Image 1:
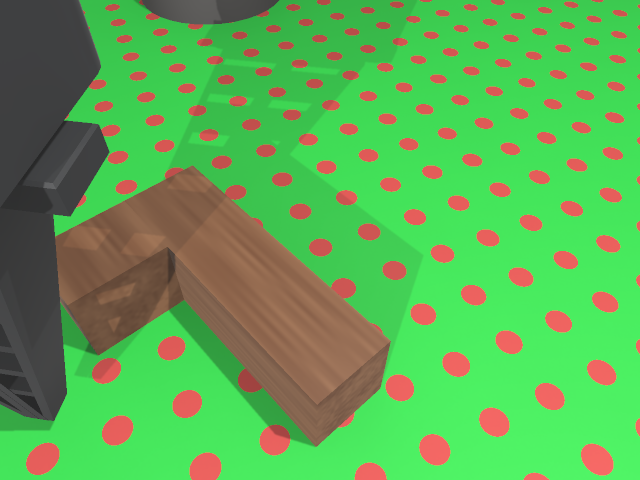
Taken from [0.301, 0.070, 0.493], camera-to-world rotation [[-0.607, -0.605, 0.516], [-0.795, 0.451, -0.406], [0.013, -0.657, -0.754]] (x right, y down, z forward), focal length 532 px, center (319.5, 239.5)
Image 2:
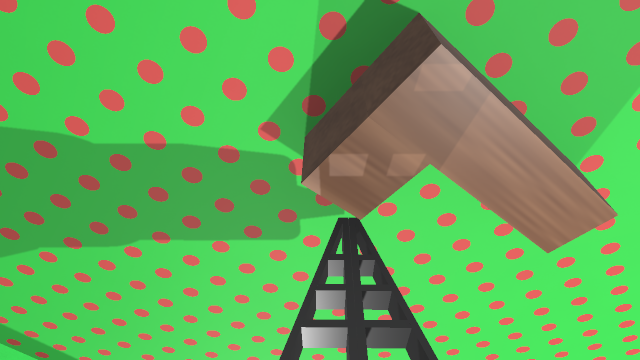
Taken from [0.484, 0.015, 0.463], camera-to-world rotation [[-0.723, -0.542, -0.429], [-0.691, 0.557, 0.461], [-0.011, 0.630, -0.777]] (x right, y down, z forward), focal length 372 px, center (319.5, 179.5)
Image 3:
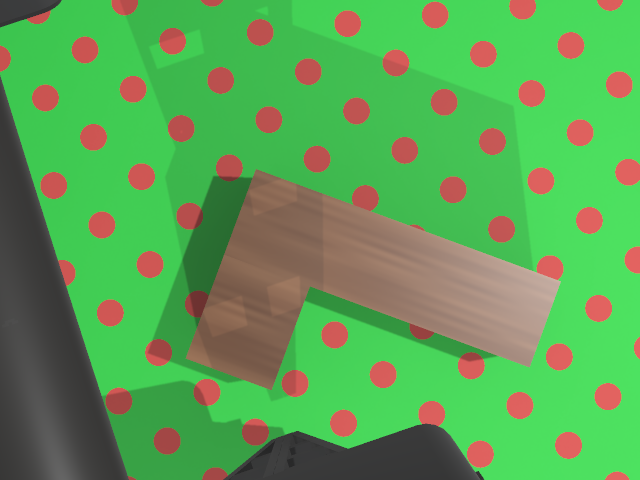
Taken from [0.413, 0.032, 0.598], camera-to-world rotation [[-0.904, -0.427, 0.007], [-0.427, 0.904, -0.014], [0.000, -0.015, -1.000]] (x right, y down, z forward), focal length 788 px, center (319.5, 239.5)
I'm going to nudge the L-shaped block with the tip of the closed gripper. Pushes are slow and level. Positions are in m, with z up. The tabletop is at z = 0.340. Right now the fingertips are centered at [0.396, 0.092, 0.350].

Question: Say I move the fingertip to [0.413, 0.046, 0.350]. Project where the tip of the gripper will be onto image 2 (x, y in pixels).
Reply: [408, 135]

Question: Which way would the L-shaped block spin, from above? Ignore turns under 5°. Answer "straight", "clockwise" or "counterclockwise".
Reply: clockwise

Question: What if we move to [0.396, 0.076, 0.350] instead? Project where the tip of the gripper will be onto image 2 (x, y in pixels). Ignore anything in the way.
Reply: [375, 204]

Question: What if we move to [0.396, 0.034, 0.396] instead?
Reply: [516, 241]
